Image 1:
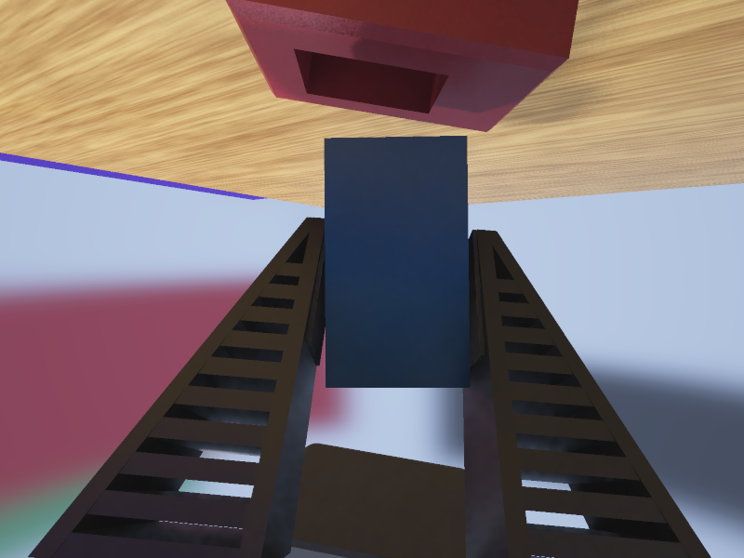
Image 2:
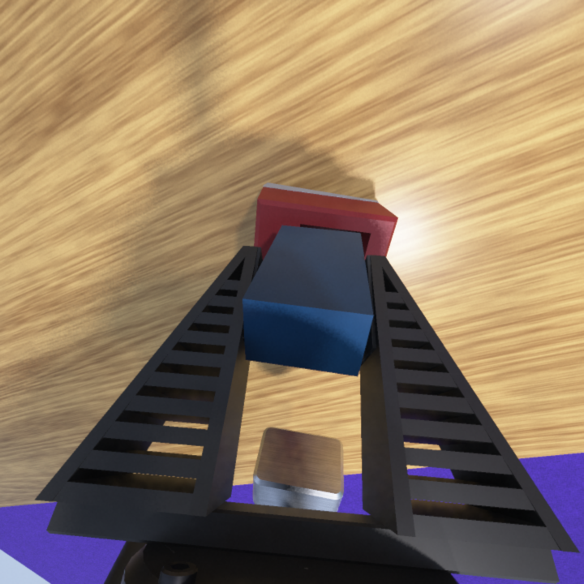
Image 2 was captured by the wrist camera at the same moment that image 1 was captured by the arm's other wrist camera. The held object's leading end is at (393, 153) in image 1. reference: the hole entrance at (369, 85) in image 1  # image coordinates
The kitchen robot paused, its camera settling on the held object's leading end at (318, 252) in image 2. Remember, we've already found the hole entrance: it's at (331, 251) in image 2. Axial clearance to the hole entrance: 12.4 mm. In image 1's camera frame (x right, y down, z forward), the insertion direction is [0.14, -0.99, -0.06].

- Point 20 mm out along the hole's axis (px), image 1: (356, 179)
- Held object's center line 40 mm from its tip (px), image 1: (395, 331)
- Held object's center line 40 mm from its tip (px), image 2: (307, 314)
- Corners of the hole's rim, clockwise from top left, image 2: (300, 223), (371, 233), (359, 276), (293, 268)
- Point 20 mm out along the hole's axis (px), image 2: (338, 270)
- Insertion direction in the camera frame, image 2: [-0.01, -0.48, 0.88]
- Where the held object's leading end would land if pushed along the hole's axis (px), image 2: (315, 242)
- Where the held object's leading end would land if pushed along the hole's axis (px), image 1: (401, 97)
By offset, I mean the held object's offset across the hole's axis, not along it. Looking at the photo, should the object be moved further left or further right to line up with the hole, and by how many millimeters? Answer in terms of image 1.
Further left, 7 mm
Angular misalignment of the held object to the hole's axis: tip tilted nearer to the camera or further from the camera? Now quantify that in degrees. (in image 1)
Further, 4.4°
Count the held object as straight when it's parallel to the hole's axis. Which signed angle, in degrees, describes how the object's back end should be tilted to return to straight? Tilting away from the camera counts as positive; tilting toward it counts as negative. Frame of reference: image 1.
+4.4°
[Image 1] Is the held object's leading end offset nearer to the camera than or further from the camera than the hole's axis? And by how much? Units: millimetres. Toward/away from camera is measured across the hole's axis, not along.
Further, 3 mm
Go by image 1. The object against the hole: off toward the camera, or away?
away
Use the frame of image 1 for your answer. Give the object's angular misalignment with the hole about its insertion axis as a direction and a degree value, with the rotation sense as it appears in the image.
anticlockwise 4.4 deg
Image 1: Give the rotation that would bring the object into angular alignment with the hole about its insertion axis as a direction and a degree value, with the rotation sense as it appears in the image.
clockwise 4.4 deg
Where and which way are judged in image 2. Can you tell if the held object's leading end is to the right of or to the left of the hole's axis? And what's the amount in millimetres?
Left, 5 mm
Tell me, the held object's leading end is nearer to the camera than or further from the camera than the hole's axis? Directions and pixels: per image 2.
Nearer
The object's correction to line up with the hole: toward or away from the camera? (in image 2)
Away
